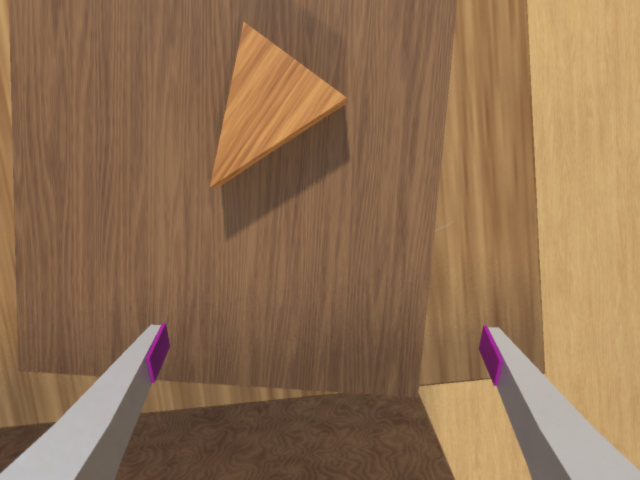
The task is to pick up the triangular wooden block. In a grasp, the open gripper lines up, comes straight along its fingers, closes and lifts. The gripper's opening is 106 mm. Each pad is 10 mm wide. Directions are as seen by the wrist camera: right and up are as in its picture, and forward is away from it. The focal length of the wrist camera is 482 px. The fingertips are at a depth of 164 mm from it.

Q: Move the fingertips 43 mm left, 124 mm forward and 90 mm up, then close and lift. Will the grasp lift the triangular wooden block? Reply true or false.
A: true

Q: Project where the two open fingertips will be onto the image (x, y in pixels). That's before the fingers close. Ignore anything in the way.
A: (160, 142) and (338, 143)

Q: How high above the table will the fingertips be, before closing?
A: 19 mm
